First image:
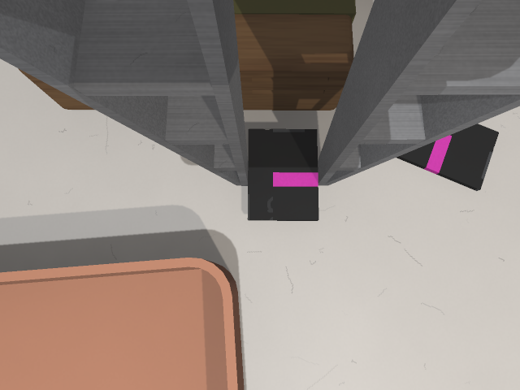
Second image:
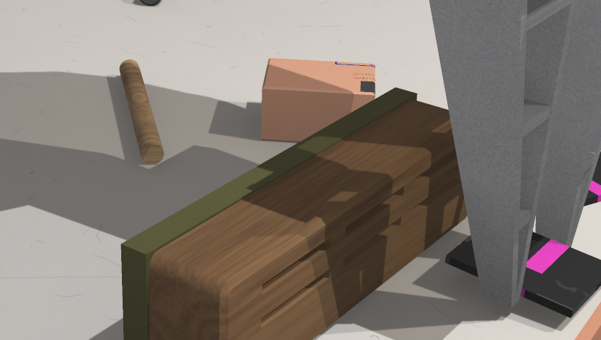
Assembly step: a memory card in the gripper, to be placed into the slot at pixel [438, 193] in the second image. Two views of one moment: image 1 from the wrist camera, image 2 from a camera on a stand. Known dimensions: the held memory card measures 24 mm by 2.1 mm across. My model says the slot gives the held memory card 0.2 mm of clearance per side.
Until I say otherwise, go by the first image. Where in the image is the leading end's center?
(282, 129)
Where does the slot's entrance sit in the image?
(288, 91)
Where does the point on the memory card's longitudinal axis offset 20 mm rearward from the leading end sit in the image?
(282, 185)
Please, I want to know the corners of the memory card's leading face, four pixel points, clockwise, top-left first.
(248, 128), (317, 128), (316, 130), (248, 130)
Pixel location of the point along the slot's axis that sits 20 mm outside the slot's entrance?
(289, 148)
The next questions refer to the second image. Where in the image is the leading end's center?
(469, 238)
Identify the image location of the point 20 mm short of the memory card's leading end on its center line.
(545, 270)
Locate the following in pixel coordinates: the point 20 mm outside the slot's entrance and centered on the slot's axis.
(513, 218)
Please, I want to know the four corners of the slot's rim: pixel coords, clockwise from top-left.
(413, 207), (462, 171), (461, 180), (412, 217)
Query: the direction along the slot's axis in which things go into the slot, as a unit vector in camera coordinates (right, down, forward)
[-0.82, -0.28, 0.50]
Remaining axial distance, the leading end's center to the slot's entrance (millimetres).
10.2 mm
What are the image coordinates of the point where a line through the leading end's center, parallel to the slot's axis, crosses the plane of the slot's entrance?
(432, 225)
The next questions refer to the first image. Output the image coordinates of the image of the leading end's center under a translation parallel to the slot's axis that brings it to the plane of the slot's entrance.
(282, 102)
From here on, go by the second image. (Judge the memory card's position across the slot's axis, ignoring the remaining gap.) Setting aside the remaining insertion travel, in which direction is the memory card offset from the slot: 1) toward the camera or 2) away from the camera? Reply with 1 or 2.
2
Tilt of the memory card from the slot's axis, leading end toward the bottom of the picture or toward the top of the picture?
up
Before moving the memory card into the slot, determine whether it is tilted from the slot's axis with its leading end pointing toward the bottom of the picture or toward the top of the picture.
up
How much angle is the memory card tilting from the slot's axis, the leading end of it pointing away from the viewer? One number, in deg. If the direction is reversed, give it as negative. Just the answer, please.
-2
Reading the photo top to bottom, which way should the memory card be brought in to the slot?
Toward the top
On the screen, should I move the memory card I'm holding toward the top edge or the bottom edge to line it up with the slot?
top
